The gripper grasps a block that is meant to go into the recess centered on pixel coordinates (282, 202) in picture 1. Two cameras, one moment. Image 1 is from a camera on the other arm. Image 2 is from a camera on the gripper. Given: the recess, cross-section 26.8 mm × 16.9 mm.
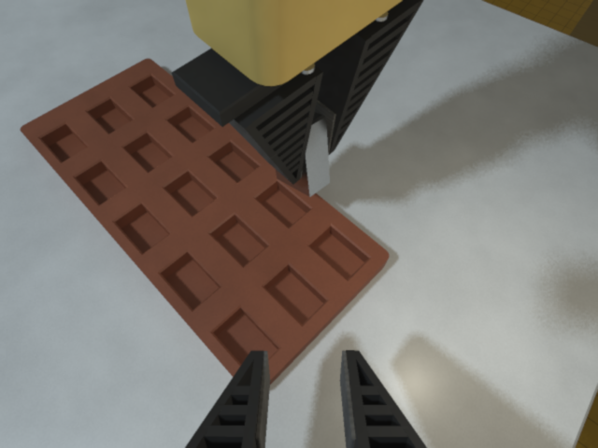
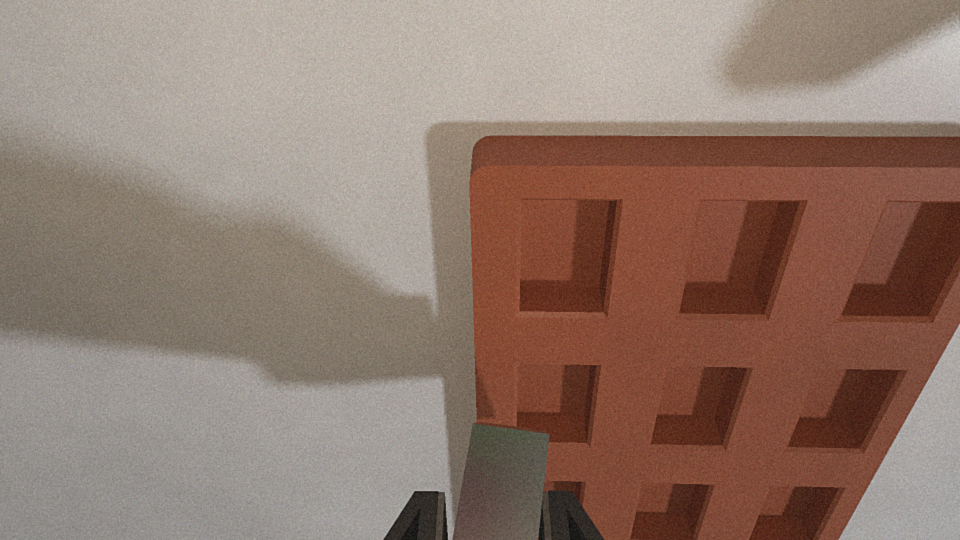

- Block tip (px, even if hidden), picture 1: (303, 182)
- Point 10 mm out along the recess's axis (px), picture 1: (282, 192)
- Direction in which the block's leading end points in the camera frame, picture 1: [0.11, 0.72, 0.69]
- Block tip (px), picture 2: (512, 447)
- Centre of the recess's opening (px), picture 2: (554, 408)
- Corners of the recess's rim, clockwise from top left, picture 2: (518, 366), (596, 367), (587, 445), (516, 444)
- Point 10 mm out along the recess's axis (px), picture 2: (556, 444)
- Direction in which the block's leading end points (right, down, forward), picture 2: [0.16, -0.81, 0.56]
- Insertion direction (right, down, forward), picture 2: [0.04, -0.62, 0.78]
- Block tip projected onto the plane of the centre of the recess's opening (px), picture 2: (512, 389)
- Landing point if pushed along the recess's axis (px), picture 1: (302, 198)

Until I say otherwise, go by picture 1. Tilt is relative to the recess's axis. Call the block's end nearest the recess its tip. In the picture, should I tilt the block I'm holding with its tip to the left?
Yes

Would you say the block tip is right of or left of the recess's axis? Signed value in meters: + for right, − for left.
0.0111

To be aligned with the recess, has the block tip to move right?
No

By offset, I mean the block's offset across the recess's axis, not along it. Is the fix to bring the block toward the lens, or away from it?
Toward the lens, 2.4 mm.

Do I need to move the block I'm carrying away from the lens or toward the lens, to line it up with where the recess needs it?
I need to move it toward the lens.

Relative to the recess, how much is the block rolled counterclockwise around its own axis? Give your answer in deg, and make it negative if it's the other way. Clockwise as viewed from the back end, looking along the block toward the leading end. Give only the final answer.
0

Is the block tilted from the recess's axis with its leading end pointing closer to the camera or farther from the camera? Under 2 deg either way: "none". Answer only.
Closer

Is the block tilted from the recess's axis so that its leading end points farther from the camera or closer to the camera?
Closer

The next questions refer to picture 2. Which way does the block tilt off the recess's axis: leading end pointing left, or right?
Right

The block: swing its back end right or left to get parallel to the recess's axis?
Right

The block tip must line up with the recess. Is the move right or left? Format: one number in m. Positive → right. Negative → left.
0.0093

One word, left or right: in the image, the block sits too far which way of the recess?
left

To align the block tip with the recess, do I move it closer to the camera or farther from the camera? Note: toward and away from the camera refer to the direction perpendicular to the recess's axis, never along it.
Farther

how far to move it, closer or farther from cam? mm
farther, 6.5 mm
